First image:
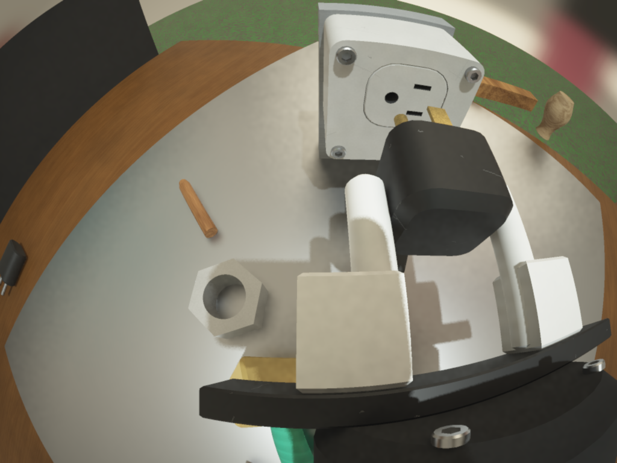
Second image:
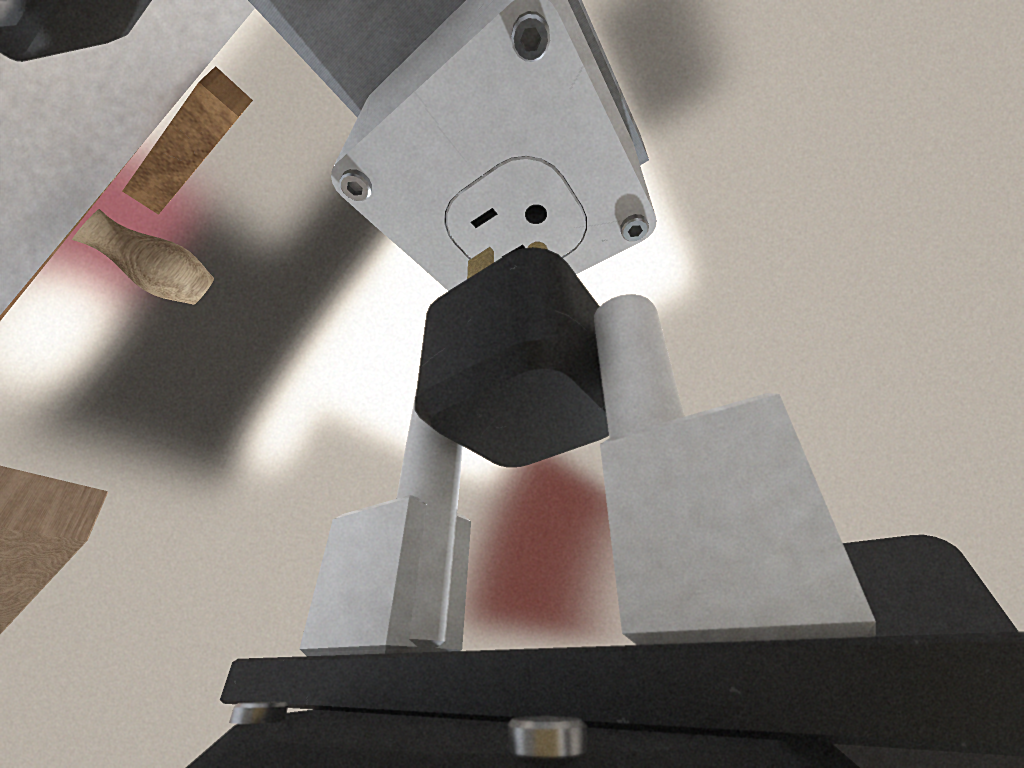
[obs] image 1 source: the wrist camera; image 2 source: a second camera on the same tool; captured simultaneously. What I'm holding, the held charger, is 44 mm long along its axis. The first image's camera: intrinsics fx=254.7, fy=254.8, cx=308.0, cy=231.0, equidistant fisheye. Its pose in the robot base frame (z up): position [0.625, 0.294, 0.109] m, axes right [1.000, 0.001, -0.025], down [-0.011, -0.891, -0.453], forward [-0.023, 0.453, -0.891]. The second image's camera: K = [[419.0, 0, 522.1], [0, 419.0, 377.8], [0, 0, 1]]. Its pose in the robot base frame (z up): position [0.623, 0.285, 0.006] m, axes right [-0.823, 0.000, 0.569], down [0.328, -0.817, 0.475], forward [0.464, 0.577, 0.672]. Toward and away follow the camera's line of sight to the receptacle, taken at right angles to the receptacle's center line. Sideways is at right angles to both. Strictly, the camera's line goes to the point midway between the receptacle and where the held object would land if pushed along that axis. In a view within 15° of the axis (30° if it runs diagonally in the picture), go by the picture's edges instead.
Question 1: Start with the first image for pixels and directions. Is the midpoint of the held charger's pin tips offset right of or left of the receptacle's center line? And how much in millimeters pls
Right, 0.2 mm
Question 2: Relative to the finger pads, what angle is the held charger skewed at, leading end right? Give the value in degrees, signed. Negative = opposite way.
+3
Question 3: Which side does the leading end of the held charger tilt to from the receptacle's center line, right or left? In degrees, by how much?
Right, 3°
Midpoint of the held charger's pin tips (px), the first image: [416, 120]
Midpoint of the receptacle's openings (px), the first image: [406, 99]
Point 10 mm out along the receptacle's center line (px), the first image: [413, 115]
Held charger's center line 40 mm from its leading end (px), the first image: [445, 223]
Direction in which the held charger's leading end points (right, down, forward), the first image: [0.06, -0.89, 0.45]
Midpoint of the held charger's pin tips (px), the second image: [515, 262]
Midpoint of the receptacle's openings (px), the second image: [516, 226]
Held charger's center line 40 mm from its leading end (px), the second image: [524, 407]
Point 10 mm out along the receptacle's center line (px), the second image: [515, 252]
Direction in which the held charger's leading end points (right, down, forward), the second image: [-0.05, -0.79, 0.61]
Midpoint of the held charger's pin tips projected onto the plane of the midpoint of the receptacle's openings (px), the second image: [516, 227]
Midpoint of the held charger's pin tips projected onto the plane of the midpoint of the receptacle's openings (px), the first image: [406, 99]
